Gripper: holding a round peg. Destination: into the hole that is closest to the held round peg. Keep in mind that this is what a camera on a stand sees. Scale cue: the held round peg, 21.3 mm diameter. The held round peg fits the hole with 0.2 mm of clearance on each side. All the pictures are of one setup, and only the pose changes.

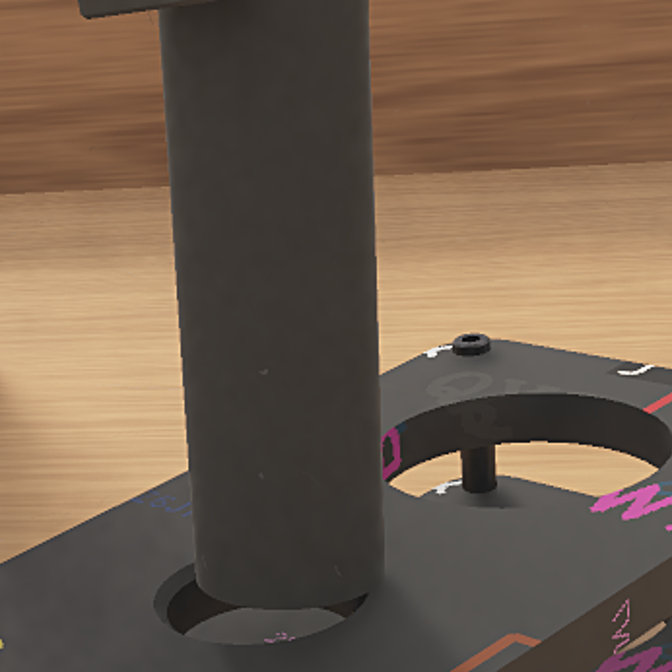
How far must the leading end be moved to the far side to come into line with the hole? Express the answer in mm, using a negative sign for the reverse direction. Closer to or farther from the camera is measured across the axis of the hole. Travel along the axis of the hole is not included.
-1.5
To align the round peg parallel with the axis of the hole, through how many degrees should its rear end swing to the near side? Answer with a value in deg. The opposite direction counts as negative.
4
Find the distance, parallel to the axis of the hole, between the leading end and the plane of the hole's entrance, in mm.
1.3 mm

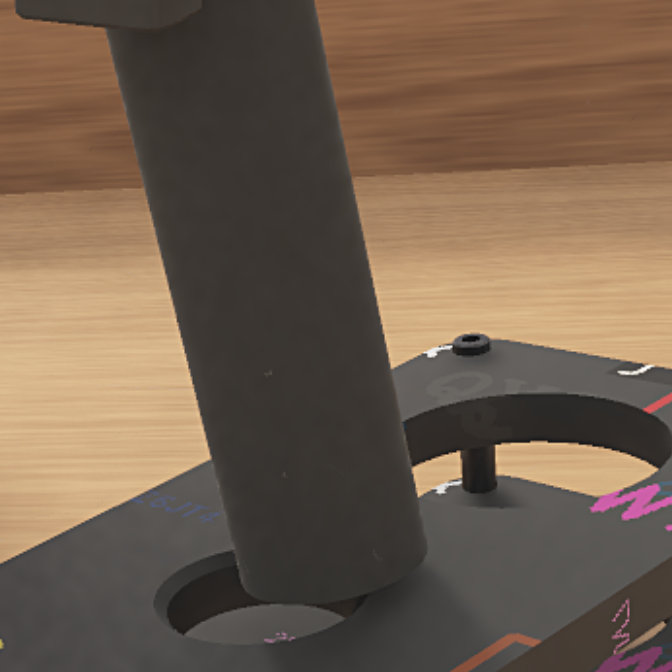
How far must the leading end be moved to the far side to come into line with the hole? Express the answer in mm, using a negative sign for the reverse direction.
-2.8
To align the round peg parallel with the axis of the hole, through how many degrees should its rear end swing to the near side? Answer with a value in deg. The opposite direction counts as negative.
3
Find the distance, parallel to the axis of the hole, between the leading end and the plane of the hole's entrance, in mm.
1.5 mm

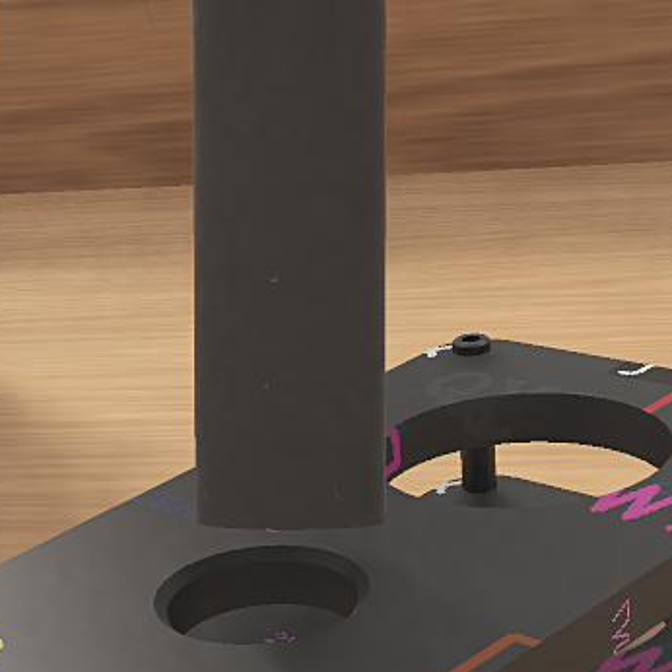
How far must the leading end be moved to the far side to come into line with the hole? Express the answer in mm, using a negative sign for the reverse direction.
-3.8
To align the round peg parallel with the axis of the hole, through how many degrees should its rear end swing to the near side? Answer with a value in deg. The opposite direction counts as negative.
20
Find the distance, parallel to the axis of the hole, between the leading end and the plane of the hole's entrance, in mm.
6.7 mm

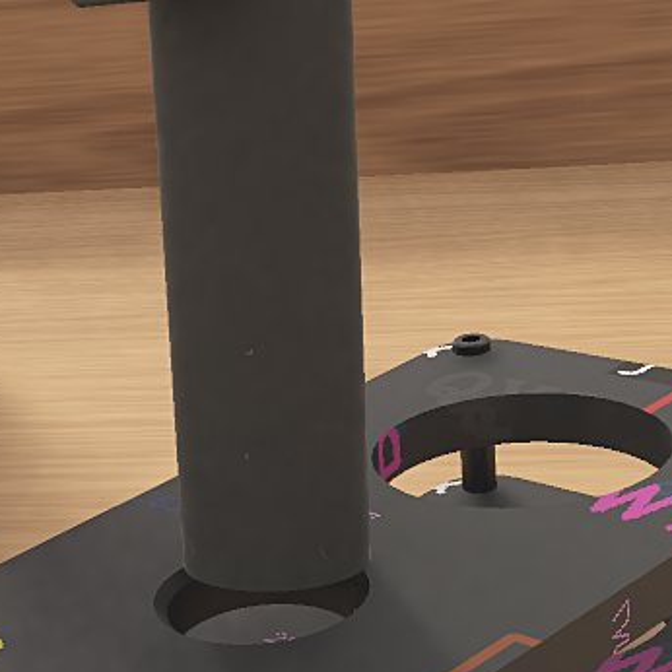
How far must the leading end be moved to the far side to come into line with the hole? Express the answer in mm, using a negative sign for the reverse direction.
-4.4
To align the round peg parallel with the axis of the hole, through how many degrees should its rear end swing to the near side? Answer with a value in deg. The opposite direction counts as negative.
7
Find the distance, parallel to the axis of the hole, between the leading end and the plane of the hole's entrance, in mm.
1.6 mm

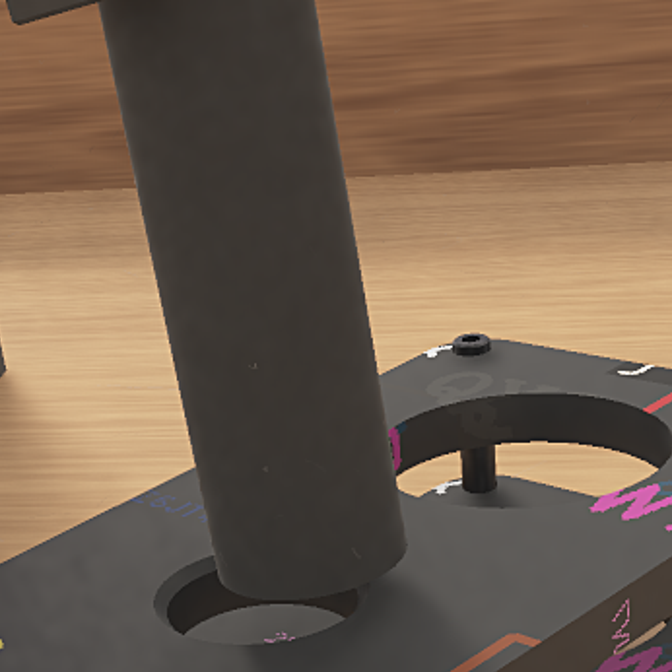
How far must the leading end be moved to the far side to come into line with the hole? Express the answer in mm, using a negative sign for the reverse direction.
-0.9
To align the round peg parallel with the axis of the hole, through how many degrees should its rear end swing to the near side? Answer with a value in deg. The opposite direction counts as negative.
2
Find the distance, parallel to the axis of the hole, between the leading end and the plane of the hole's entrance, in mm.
3.3 mm

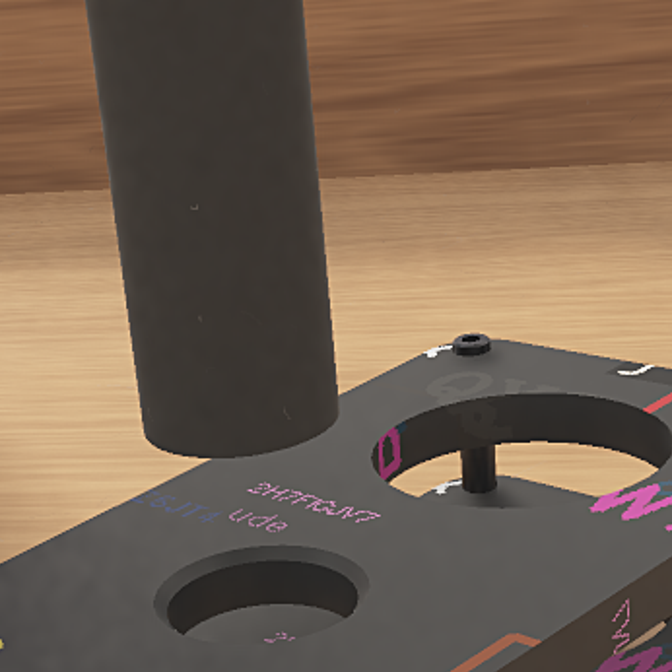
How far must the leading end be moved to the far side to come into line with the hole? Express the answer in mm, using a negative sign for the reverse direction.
0.0
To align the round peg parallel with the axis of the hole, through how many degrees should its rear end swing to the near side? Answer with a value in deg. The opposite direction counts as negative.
0
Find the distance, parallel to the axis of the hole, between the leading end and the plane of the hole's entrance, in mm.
21.4 mm

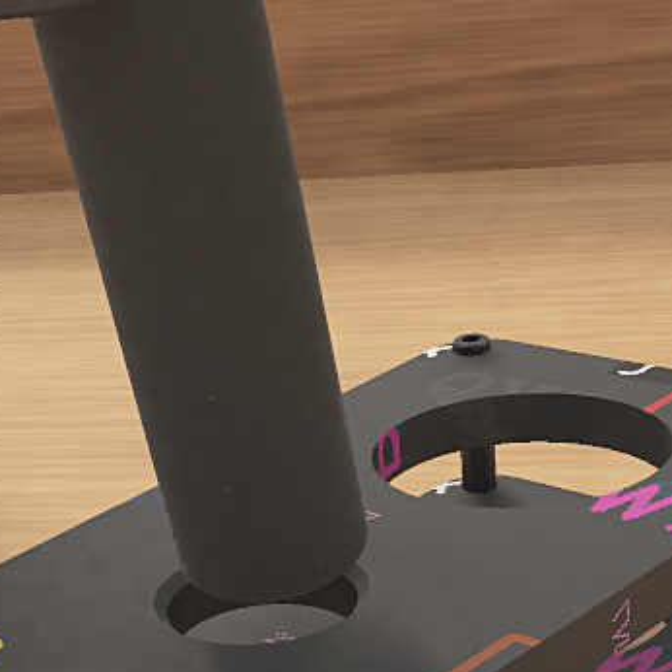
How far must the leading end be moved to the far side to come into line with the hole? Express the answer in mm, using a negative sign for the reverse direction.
-0.3
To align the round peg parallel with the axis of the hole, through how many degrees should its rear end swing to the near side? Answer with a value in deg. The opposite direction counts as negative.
-12
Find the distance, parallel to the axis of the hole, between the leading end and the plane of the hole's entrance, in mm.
6.0 mm

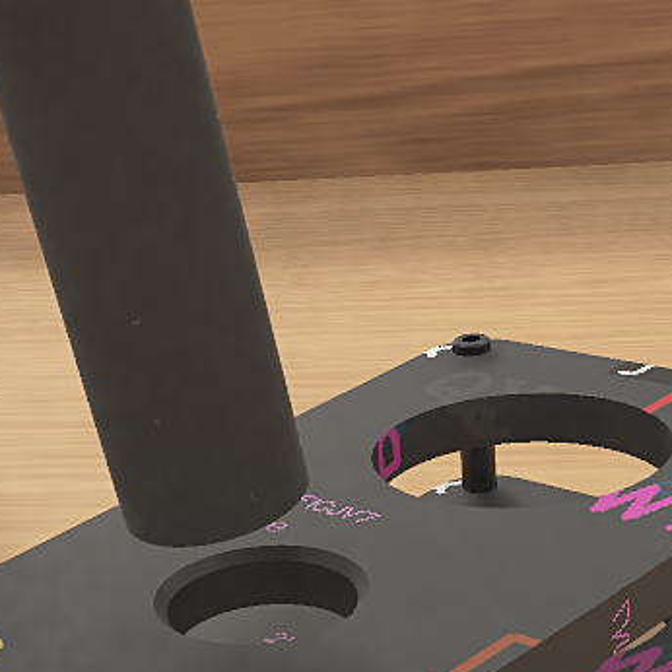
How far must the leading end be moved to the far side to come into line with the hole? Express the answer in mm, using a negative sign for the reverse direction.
-2.1
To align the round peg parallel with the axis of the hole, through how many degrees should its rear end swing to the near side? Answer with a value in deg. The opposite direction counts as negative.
-4
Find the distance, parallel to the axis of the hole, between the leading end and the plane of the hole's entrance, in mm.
11.6 mm
